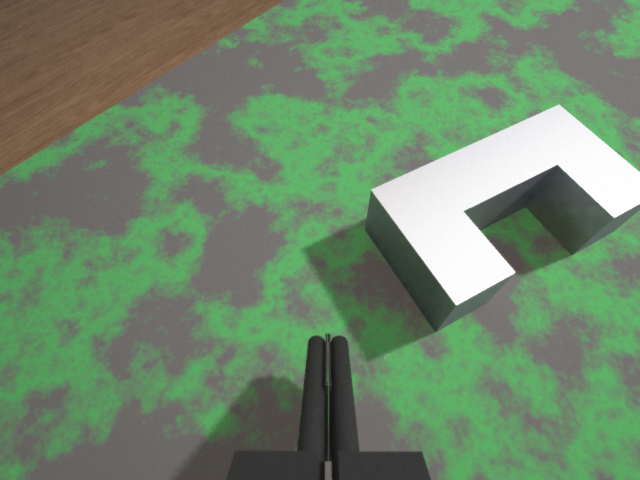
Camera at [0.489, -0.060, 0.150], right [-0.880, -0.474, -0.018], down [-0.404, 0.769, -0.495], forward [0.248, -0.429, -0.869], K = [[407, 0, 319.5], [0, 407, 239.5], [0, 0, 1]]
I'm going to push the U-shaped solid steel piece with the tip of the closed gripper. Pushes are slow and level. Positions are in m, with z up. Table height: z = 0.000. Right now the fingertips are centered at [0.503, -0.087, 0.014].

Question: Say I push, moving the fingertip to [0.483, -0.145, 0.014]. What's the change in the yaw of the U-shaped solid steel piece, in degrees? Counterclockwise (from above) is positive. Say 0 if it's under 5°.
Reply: 0

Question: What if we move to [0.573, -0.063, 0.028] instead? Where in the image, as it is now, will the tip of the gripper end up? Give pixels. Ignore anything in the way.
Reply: [95, 319]
